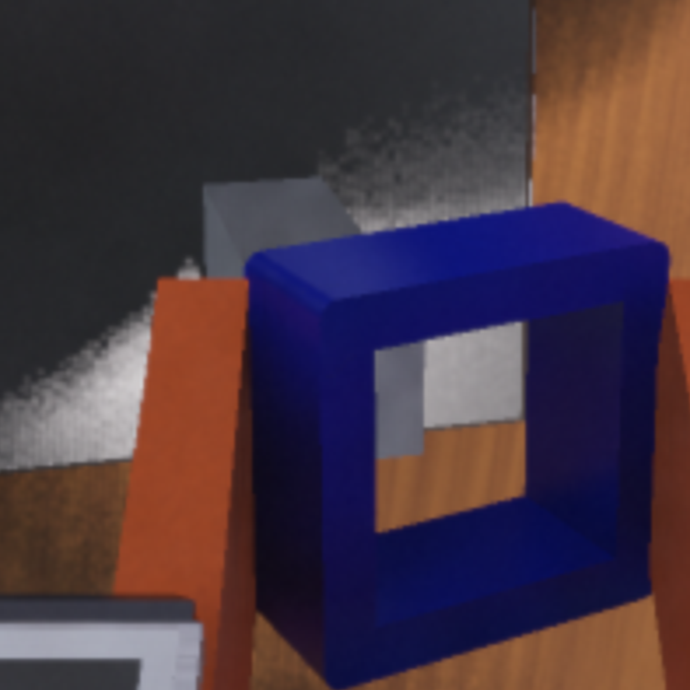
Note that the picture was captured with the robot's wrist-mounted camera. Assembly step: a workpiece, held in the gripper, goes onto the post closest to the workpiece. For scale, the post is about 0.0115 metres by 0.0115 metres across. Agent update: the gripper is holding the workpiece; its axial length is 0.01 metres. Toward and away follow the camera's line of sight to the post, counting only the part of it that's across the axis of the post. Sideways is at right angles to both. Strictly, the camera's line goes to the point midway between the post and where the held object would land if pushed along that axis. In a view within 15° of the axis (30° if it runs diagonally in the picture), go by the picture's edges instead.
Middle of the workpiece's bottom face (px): x=415, y=401
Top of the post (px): x=351, y=391
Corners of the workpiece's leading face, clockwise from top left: x=240, y=252, x=572, y=197, x=565, y=529, x=250, y=615
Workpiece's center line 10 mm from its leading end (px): x=502, y=460
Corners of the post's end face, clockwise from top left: x=274, y=326, x=424, y=313, x=424, y=453, x=277, y=469
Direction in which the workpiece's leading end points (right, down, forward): [-0.48, -0.21, 0.85]
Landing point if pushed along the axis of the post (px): x=339, y=285
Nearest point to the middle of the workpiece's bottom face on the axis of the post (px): x=427, y=526
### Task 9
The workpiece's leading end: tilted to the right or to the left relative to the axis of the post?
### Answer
Left
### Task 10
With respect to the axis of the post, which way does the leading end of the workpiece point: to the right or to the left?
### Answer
Left
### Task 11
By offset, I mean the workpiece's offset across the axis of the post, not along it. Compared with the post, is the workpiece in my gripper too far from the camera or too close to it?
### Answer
It's too close to the camera.
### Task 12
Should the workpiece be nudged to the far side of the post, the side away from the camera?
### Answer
Yes
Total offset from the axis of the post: 8.6 mm
